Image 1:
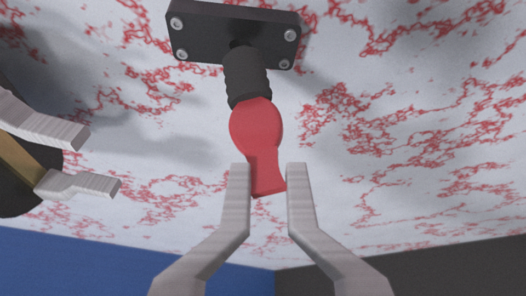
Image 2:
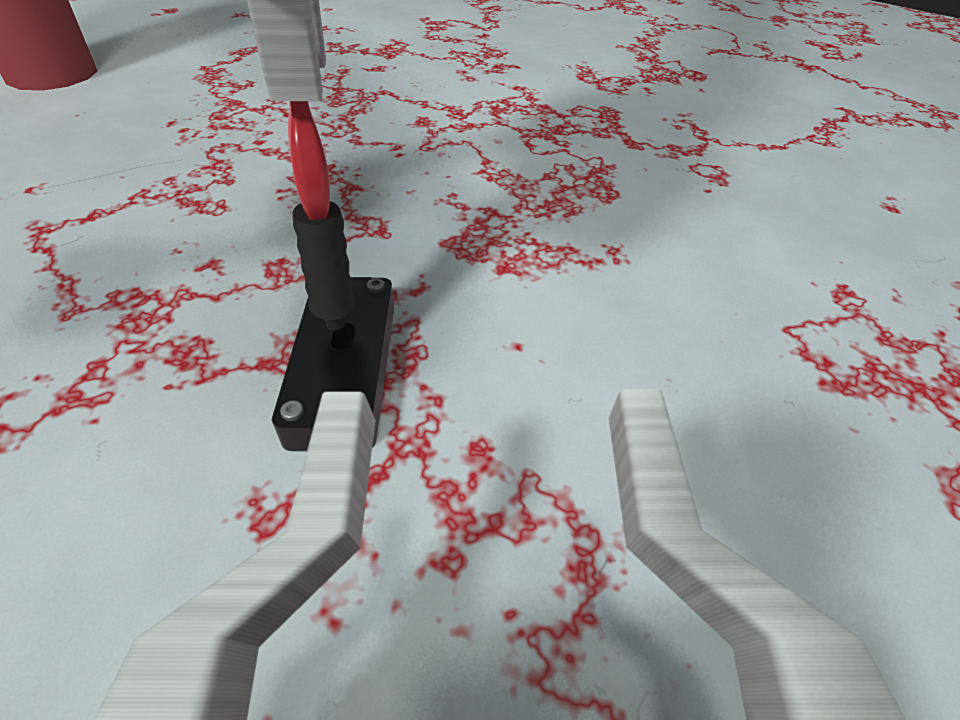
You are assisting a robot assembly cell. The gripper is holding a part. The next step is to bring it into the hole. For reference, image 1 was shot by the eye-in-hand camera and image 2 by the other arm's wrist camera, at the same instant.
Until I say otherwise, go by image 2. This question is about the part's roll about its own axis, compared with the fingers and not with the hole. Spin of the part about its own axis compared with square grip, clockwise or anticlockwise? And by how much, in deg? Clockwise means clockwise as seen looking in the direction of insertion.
anticlockwise, 9°
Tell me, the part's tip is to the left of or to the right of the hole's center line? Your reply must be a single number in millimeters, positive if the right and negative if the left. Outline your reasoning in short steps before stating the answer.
Tip at [334, 321], hole at [343, 335]
Gap along the axis ≈ 6.4 mm
Pushed straight in, it lands at [337, 335]
Its miss has a component of 5.4 px to the left
Scale that way ≈ 3.13 px/mm
Offset = 5.4 / 3.13 = 1.7 mm
Answer: -1.7
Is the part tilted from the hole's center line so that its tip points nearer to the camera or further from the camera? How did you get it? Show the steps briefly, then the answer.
If it were straight, the part would be seen about 47° from end-on
It's seen about 58° from end-on
Its tail end leans 58 - 47 = 11° further from the camera, so its tip points nearer to the camera
Answer: nearer
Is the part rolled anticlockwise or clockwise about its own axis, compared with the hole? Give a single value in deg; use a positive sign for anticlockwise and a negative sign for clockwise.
17
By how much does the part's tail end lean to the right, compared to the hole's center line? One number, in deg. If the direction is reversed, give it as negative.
2
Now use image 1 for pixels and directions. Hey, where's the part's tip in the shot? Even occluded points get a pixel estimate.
[240, 50]
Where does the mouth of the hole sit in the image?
[240, 46]
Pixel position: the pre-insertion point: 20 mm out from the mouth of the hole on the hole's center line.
[238, 71]
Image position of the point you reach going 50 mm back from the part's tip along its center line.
[255, 126]
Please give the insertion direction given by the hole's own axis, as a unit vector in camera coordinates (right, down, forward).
[0.00, -0.83, 0.55]
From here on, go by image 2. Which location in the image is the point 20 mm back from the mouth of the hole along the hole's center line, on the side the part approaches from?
[333, 289]
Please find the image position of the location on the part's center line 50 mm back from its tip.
[308, 163]
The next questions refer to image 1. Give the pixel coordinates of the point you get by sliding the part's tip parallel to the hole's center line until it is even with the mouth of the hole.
[240, 43]
